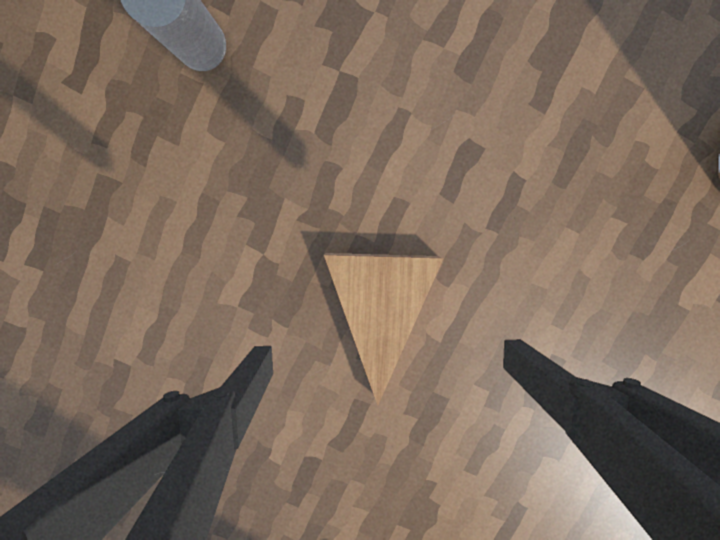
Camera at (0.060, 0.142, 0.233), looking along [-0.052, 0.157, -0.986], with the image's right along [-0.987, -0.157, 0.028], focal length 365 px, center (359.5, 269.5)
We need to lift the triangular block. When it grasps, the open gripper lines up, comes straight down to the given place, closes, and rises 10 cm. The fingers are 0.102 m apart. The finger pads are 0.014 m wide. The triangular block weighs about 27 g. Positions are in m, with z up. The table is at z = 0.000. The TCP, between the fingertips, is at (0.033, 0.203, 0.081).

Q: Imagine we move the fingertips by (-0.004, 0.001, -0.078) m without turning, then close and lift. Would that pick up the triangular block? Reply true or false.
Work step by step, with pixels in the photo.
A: Open fingertips: (304, 313) and (460, 310)
Their height above the table: 0.003 m
Way in: clear.
The fingers overlap it by 0.009 m from their tips.
Width at the pads: 0.049 m
Once gripped, the pads press on it about 20° from head-on.
Weight: about 27 g
Center of mass: (381, 306), 0.005 m horizontally from the middle of where it's gripped
The pads can hold that.
Answer: true

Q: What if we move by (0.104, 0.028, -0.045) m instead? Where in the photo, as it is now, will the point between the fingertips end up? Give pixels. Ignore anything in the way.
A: (189, 346)
